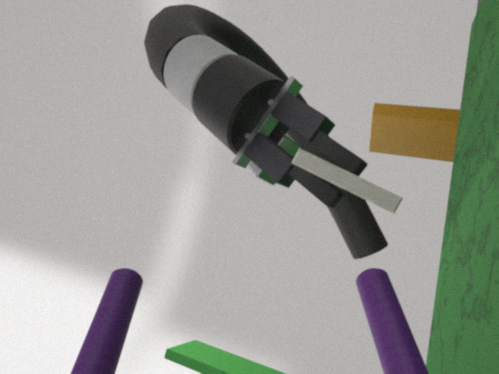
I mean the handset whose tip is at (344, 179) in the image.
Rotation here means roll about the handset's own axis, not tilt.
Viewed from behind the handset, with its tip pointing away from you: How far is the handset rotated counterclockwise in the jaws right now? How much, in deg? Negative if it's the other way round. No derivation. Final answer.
-10.1

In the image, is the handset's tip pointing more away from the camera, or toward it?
Toward
